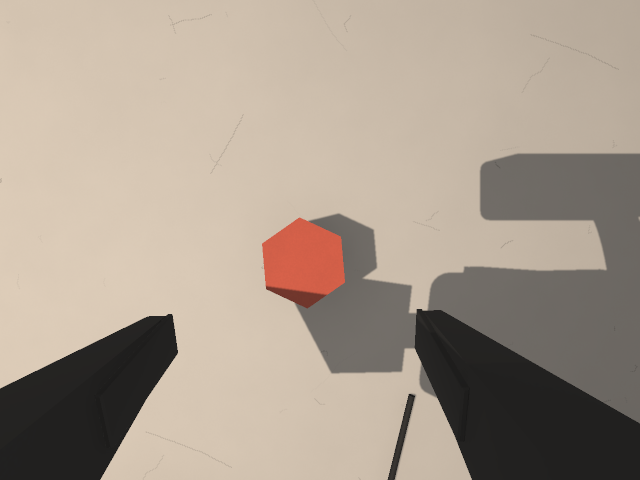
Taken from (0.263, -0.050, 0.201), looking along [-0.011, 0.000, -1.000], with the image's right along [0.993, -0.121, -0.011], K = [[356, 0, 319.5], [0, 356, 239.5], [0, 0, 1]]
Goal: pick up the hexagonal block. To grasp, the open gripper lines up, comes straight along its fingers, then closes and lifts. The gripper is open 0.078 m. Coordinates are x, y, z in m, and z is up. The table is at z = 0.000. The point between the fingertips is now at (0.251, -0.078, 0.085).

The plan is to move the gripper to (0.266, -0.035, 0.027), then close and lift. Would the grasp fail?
Yes

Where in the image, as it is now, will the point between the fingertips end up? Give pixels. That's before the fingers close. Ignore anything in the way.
(324, 208)

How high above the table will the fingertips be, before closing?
0.027 m
